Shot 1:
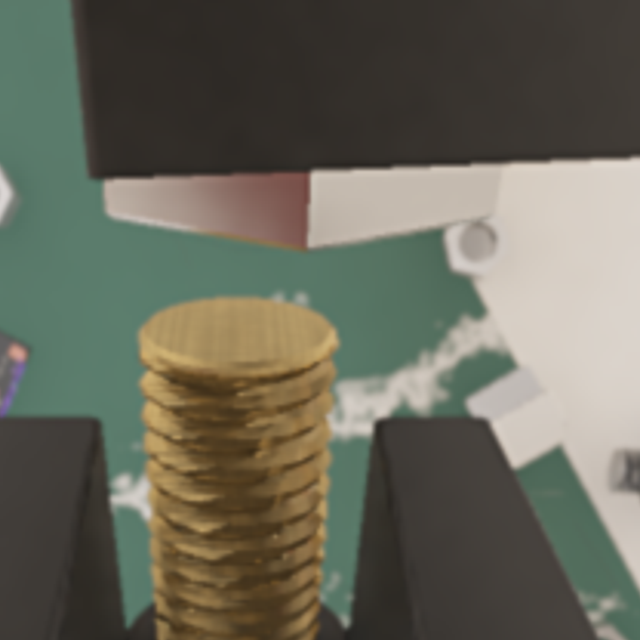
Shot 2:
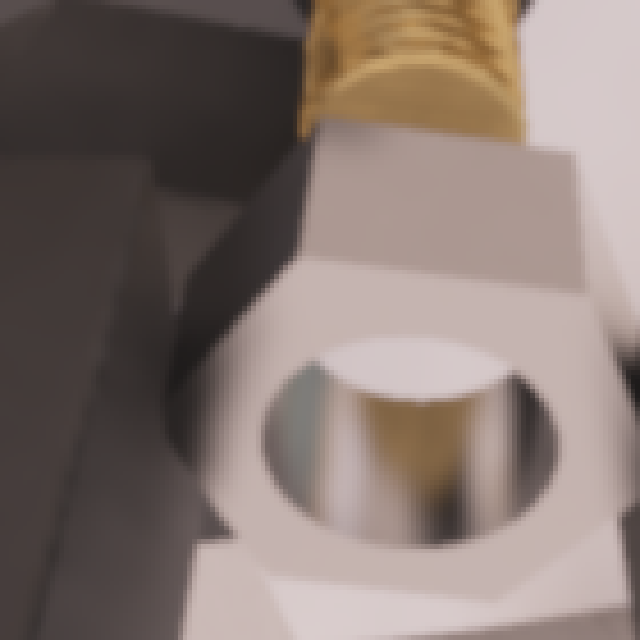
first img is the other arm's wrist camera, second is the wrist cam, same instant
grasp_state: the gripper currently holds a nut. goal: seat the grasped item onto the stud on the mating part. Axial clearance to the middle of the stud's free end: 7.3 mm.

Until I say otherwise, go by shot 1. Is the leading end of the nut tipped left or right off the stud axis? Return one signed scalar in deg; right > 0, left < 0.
0
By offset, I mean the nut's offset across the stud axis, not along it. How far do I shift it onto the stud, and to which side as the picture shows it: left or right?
3.1 mm to the left
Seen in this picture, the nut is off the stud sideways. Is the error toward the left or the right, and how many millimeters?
Toward the right, 3.1 mm
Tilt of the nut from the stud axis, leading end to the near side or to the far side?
Far side
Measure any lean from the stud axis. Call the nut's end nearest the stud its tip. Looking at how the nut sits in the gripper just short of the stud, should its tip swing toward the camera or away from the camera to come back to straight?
Its tip should swing 2° toward the camera.
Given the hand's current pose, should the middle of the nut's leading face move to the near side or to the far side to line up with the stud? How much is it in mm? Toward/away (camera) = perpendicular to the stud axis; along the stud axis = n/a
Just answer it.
0.6 mm to the near side
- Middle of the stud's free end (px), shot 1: (237, 327)
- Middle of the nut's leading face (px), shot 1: (295, 190)
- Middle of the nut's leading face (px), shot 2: (417, 301)
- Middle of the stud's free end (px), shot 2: (415, 160)
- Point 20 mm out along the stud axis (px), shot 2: (416, 439)
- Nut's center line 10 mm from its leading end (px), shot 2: (409, 448)
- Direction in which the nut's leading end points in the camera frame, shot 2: [0.05, -0.71, 0.71]
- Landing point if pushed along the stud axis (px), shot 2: (417, 212)
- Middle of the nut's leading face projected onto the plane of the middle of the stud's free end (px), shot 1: (290, 324)
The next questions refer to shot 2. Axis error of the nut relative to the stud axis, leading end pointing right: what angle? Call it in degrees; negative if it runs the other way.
2
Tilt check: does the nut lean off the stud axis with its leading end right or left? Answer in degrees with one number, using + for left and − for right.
-2
